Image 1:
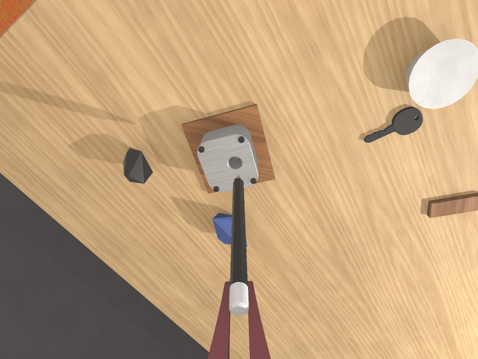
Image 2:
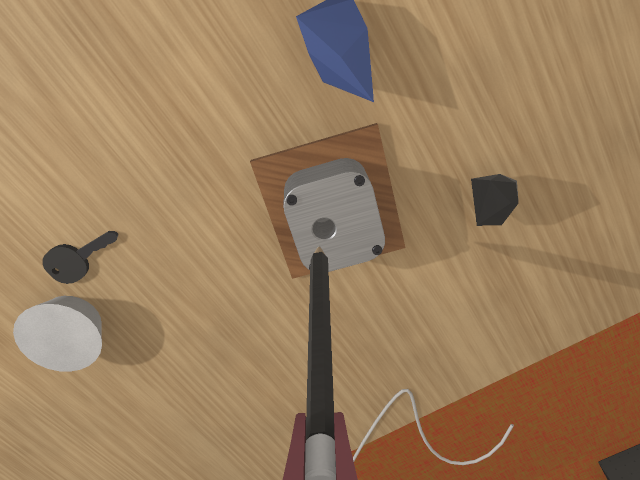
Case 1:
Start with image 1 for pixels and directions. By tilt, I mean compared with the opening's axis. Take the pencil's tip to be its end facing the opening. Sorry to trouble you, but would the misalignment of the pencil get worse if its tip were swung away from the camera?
Yes
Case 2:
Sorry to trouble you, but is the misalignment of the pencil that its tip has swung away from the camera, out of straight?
Yes
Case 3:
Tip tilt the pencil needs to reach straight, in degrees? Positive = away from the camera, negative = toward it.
-2°
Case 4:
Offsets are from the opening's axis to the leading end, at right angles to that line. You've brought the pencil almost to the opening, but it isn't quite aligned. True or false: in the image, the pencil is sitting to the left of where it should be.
False
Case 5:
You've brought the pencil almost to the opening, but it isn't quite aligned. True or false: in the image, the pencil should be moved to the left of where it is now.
True
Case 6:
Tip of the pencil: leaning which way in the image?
Left
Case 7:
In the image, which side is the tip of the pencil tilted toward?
Left
